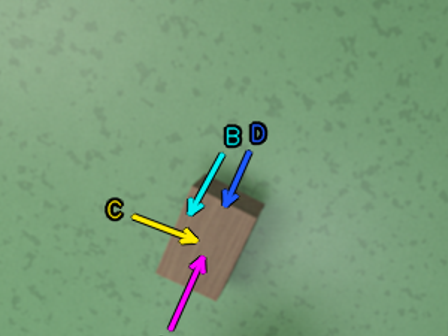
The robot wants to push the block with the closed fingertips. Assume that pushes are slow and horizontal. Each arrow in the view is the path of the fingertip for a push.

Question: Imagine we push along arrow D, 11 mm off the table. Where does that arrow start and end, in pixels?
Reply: From (249, 152) to (225, 204)

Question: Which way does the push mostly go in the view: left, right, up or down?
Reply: down

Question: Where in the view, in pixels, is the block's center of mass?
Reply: (210, 238)

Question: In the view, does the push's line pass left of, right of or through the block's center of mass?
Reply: Through it

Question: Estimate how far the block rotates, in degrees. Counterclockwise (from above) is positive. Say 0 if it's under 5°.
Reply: 0
